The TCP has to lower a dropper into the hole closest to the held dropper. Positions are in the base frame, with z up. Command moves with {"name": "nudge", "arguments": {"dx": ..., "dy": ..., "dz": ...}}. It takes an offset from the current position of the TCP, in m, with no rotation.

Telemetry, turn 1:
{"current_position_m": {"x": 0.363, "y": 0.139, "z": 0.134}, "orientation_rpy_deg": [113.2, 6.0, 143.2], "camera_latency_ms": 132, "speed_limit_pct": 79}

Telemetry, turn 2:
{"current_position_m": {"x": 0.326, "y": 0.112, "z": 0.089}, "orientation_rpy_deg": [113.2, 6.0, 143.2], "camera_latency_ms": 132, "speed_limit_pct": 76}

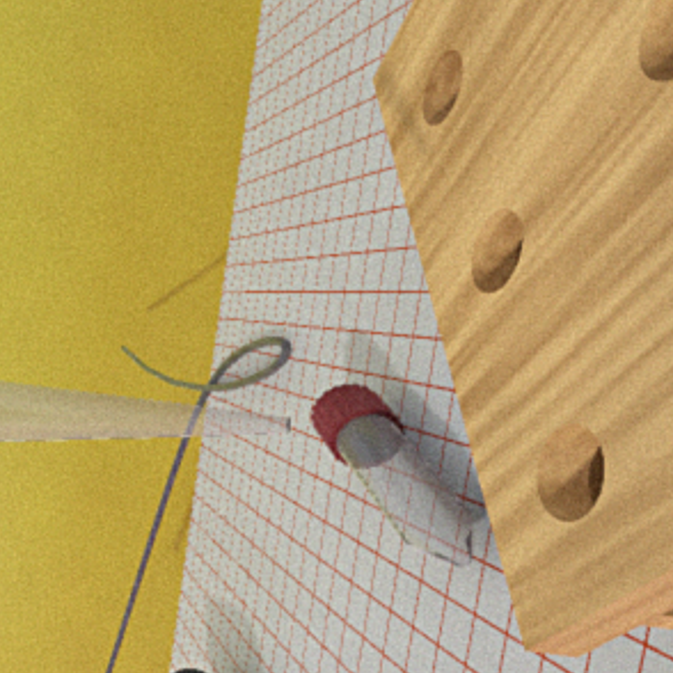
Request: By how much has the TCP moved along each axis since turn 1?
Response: {"x": -0.037, "y": -0.027, "z": -0.045}
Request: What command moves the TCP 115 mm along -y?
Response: {"name": "nudge", "arguments": {"dx": 0.000, "dy": -0.115, "dz": 0.000}}
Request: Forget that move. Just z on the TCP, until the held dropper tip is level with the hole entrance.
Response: {"name": "nudge", "arguments": {"dx": 0.000, "dy": 0.000, "dz": -0.027}}
